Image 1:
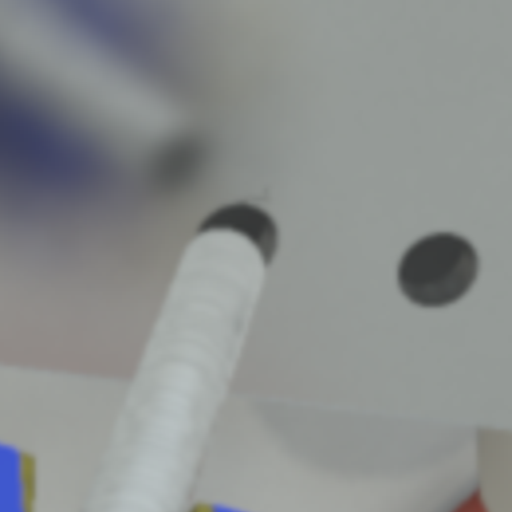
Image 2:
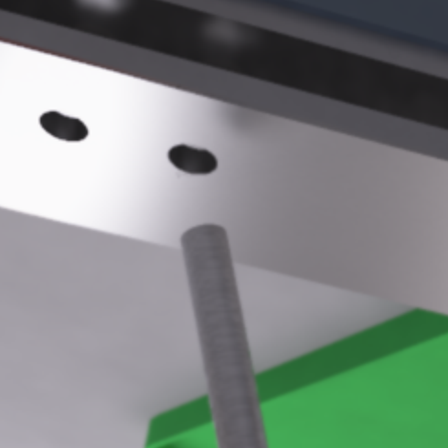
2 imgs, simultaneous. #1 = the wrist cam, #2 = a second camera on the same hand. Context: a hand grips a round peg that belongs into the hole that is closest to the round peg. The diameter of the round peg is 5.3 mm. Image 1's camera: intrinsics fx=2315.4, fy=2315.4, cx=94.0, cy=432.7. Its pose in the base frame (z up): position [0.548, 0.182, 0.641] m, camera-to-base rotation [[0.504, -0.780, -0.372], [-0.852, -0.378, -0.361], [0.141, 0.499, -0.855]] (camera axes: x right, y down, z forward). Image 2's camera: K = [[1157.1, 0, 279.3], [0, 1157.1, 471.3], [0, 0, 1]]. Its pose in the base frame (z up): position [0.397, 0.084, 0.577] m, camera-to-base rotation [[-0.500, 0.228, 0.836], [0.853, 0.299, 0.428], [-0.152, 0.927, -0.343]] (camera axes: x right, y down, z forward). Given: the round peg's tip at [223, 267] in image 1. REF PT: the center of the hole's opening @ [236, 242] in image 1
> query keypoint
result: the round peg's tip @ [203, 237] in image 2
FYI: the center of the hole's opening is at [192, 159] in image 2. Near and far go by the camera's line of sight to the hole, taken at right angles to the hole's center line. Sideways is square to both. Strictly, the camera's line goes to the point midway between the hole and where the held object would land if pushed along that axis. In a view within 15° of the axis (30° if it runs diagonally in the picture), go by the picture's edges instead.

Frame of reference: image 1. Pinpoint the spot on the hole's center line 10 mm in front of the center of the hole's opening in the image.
[266, 308]
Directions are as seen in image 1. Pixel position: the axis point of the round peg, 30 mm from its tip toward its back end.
[140, 497]
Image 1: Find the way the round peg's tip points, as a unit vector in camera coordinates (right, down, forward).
[0.20, -0.47, 0.86]
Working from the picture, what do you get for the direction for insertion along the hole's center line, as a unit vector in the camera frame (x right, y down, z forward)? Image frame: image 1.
[-0.14, -0.50, 0.86]
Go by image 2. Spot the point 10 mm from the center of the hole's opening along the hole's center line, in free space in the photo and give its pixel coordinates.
[176, 234]
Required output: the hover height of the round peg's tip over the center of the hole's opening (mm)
8 mm
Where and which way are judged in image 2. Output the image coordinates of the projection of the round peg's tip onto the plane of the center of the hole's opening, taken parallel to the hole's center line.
[216, 174]
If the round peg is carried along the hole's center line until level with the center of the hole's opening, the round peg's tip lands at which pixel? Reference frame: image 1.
[199, 213]
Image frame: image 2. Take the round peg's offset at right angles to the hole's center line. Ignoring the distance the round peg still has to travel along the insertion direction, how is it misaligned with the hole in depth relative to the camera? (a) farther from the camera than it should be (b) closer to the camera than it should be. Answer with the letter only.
a
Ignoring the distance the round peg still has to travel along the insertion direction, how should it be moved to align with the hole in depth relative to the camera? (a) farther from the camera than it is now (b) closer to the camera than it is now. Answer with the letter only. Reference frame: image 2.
b
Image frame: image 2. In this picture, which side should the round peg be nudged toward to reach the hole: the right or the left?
It should be nudged toward the left.
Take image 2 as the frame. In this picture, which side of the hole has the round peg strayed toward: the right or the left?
It has strayed toward the right.
